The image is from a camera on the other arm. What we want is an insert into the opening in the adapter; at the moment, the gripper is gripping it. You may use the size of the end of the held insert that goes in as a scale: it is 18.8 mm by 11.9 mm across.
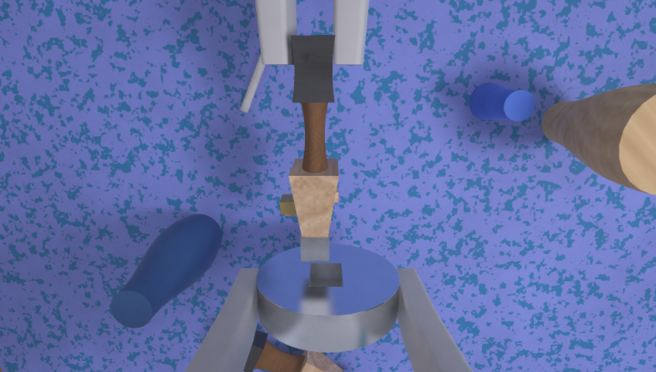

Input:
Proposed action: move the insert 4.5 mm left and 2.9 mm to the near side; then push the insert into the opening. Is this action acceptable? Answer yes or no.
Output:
No. That move goes the wrong way. Shift the insert 4.5 mm right and 2.9 mm to the near side. Then slide it straight in.

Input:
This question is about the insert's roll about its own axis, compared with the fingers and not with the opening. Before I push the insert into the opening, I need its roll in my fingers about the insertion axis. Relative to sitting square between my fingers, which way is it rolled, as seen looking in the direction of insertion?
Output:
Counterclockwise
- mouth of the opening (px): x=326, y=274
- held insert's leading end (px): x=315, y=252
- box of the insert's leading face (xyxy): [301, 243, 328, 261]
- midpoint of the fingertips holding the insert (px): x=314, y=64
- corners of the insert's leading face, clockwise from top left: x=304, y=243, x=328, y=243, x=328, y=261, x=301, y=261
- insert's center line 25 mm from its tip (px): x=315, y=198
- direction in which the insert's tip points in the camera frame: [0.00, 0.96, 0.29]
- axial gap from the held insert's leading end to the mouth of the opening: 9.3 mm
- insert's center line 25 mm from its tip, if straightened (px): x=315, y=198
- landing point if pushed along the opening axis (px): x=315, y=271
